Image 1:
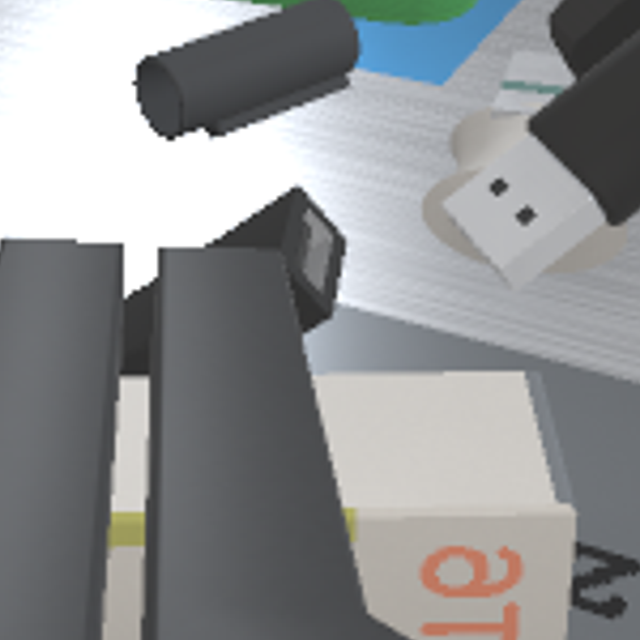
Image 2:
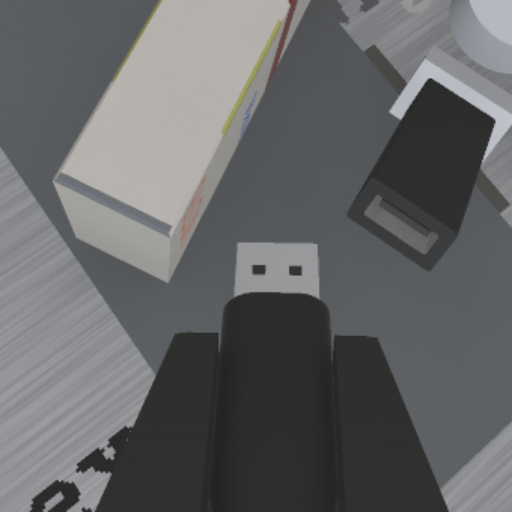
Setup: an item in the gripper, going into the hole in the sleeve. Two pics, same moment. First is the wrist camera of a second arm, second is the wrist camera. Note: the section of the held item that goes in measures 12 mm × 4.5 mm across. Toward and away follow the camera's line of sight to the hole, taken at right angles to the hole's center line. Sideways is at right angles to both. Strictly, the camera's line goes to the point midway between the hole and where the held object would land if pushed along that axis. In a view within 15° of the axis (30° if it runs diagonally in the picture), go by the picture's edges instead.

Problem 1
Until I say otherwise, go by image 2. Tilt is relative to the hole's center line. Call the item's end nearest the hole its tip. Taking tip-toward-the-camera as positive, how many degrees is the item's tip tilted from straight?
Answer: 5 degrees
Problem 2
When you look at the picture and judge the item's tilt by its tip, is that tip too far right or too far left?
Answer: The tip is too far left.
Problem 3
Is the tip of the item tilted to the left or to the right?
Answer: The tip is tilted to the left.
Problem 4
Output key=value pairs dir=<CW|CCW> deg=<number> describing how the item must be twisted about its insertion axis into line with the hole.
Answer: dir=CW deg=25
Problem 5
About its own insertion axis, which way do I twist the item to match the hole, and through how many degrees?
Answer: Clockwise, through 25 degrees.
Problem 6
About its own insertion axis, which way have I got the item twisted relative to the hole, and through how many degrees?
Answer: Counterclockwise, through 25 degrees.
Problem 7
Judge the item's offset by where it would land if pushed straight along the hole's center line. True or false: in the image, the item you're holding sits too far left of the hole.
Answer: True
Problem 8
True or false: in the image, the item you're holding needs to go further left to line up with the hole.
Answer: False
